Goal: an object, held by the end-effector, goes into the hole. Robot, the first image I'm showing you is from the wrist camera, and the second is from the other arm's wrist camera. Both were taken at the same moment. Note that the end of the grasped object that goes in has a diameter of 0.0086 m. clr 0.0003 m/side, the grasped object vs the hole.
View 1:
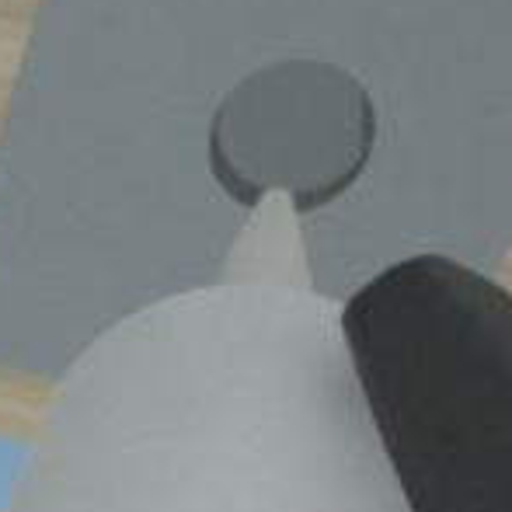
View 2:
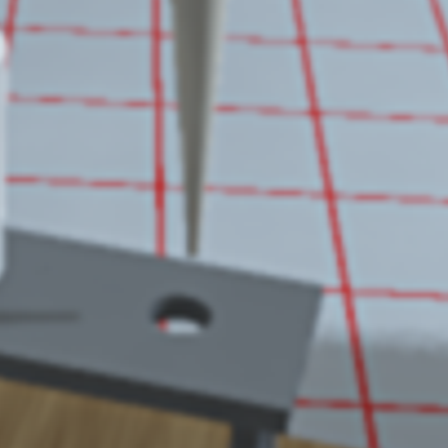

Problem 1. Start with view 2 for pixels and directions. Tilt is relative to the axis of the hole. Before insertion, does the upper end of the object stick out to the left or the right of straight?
left

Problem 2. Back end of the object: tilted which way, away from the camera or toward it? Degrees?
Away from the camera, 3°

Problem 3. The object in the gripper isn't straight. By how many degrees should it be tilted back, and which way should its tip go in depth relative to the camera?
3°, tip away from the camera

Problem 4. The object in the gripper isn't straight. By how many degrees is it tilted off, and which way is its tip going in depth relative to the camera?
3°, tip toward the camera

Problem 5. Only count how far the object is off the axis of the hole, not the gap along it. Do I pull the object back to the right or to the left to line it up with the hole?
left

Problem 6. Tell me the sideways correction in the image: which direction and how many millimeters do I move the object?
Left, 1.0 mm

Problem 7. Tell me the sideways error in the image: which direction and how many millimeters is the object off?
Right, 1.0 mm
